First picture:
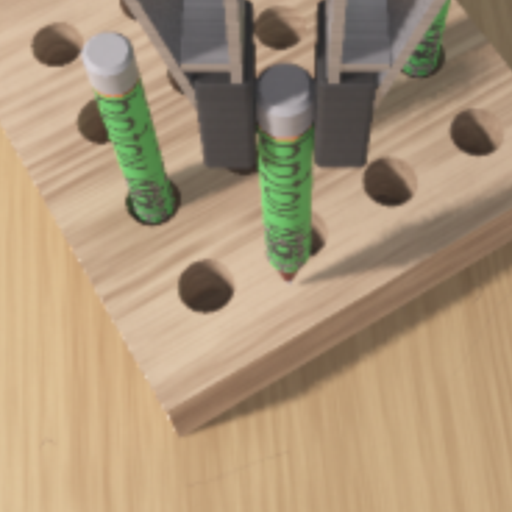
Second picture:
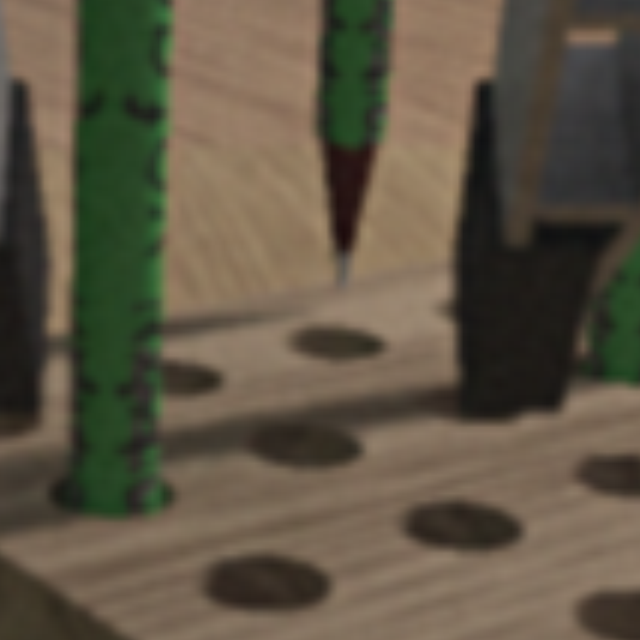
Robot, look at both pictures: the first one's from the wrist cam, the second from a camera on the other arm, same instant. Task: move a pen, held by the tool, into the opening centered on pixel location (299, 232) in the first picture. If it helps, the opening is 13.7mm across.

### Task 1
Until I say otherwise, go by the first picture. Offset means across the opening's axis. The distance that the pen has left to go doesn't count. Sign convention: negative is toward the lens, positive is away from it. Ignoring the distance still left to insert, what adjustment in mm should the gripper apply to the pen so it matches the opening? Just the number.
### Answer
14.0
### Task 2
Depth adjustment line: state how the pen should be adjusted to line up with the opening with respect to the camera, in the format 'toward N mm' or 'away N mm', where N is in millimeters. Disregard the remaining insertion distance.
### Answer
away 14.0 mm
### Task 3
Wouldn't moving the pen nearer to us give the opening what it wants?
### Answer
No
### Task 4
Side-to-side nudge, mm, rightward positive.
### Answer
2.7 mm
